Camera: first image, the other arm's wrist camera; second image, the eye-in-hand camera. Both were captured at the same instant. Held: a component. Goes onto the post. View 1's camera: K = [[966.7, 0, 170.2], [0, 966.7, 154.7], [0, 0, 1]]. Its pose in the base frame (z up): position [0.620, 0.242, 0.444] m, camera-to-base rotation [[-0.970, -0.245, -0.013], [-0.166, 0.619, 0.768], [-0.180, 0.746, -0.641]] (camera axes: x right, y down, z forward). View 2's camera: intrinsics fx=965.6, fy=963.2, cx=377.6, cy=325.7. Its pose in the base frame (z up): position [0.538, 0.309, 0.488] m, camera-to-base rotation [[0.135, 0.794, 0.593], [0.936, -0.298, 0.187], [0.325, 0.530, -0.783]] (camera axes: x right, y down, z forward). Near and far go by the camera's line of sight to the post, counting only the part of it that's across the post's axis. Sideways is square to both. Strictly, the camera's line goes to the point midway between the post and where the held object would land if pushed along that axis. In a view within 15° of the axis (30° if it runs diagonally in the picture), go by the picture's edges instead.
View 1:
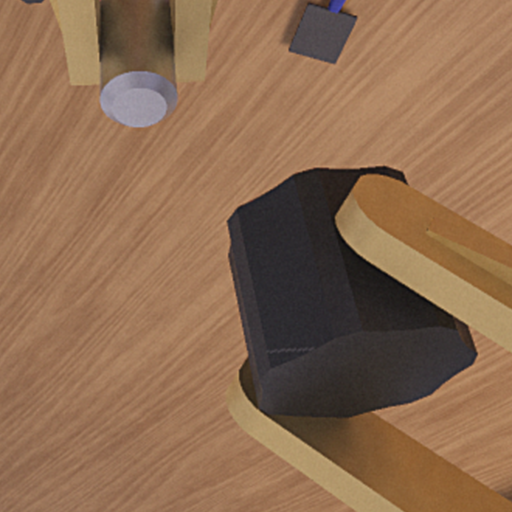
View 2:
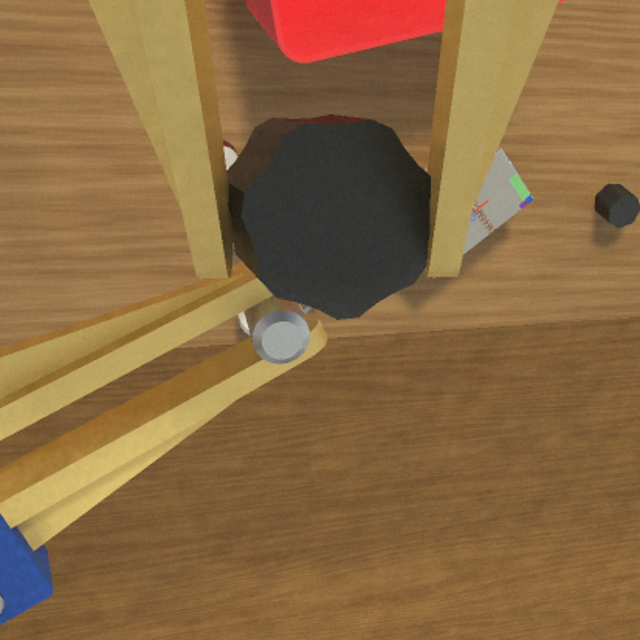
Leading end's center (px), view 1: x=322, y=221
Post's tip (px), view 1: x=139, y=108
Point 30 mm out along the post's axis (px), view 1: x=149, y=342
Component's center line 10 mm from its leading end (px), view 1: x=343, y=299
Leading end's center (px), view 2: x=306, y=200
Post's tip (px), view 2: x=282, y=340
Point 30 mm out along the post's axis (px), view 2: x=314, y=433
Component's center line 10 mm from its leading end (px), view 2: x=324, y=210
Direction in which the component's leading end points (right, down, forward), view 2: [-0.29, -0.23, 0.93]
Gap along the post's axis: 0.82 cm
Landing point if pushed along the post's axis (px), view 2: x=297, y=186
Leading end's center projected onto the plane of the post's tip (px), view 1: x=311, y=168
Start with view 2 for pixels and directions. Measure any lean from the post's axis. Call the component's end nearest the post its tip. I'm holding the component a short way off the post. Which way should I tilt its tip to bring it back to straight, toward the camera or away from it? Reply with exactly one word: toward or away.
toward
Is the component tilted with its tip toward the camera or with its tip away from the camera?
It's tilted 5° with its tip away from the camera.
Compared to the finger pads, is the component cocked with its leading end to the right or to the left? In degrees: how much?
Left, 14°
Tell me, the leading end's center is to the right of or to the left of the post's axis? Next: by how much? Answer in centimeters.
Right, 1.11 cm
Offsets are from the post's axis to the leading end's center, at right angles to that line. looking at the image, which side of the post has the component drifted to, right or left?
right
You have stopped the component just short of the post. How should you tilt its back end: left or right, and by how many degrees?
Left, 7°
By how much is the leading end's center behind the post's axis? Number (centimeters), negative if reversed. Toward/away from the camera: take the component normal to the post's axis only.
-2.06
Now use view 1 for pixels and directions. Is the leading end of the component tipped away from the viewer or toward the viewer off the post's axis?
Toward
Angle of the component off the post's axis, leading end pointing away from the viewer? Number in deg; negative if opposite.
-7
